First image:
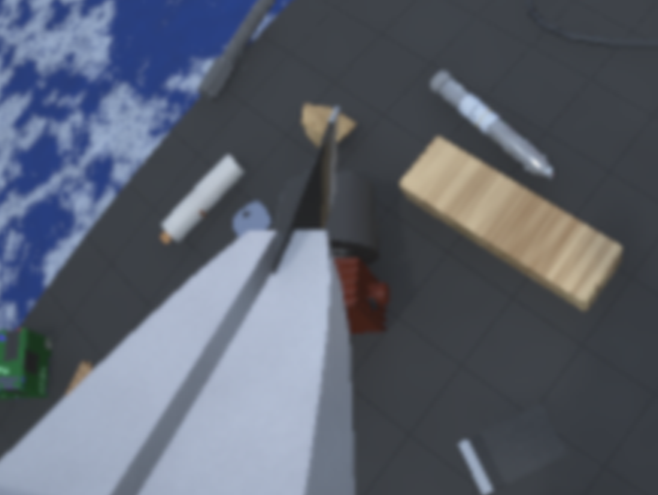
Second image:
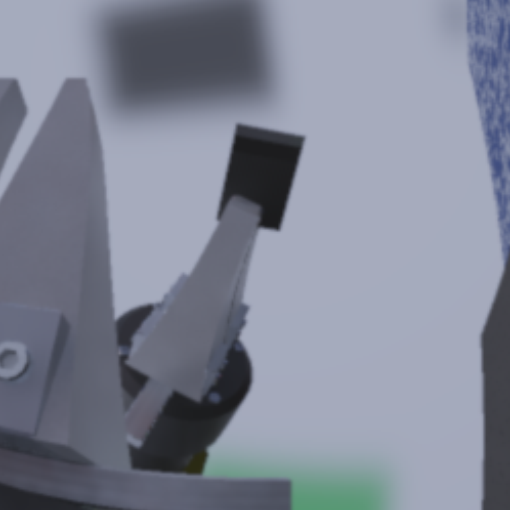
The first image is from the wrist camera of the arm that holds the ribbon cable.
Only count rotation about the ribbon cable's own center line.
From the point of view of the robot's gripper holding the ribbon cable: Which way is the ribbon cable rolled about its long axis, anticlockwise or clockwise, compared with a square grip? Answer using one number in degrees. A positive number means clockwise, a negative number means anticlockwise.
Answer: 17
